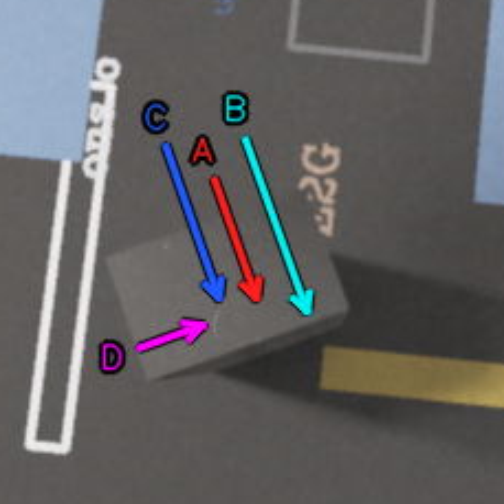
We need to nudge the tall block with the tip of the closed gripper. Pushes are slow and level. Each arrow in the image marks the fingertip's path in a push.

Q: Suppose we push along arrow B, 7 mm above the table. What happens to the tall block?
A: It slides, and turns clockwise by about 35° (seen from above).
